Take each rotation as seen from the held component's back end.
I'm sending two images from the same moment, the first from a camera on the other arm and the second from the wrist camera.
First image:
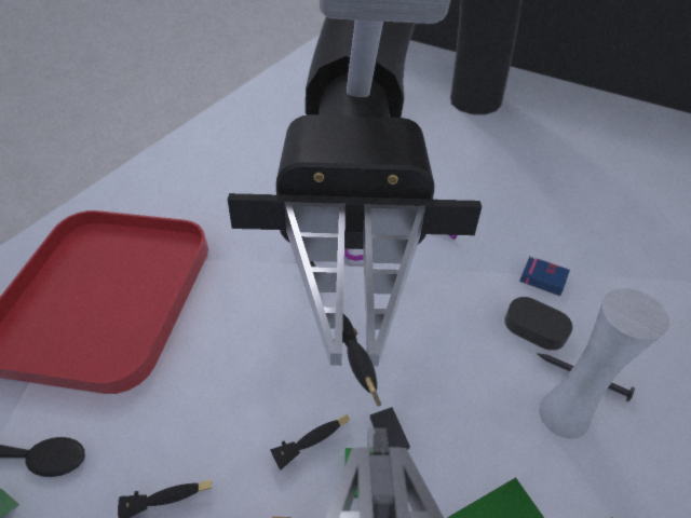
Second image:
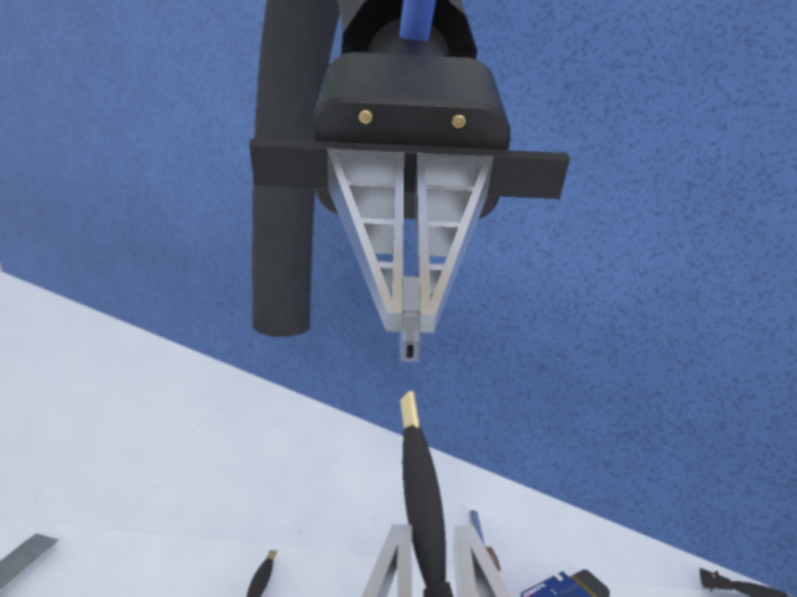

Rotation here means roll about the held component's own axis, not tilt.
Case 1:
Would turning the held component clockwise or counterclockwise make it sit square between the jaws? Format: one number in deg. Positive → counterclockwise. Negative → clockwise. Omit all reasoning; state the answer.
24
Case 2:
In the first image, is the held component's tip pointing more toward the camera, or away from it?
toward
